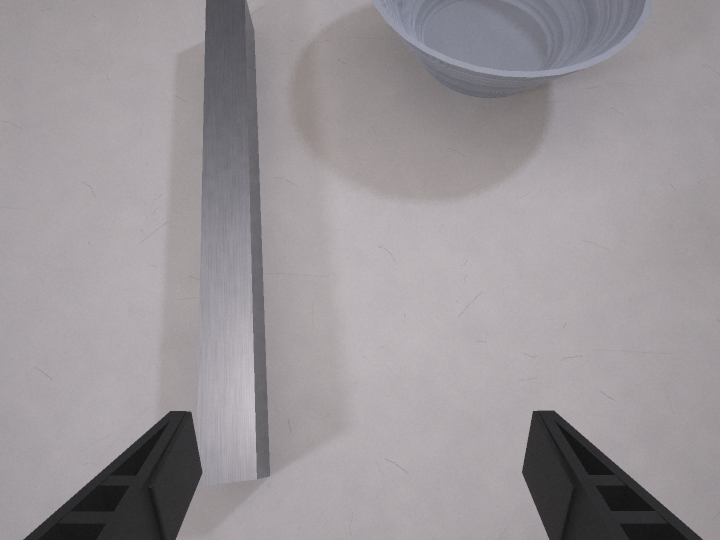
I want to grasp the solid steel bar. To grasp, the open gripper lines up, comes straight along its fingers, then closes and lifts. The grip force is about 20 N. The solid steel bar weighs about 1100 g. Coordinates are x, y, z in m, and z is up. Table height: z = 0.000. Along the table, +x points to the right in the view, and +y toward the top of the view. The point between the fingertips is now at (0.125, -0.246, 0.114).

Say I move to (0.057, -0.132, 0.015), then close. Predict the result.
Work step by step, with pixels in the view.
Open fingertips: (156, 199) and (285, 199)
Their height above the table: 0.015 m
Way in: clear.
The fingers overlap it by 0.023 m from their tips.
Width at the pads: 0.024 m
Once gripped, the pads press on it about 5° from head-on.
Weight: about 1100 g
Center of mass: (232, 197)
The pads can hold that.
Answer: It's held firmly, and lifts cleanly.

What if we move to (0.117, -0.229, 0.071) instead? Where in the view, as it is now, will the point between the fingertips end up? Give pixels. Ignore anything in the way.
(334, 385)

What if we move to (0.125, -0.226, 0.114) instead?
(361, 341)

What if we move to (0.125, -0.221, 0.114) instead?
(361, 317)

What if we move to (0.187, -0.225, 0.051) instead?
(543, 379)

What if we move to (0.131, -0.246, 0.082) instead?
(383, 444)

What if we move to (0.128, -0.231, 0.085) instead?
(370, 386)

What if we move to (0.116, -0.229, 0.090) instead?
(325, 373)
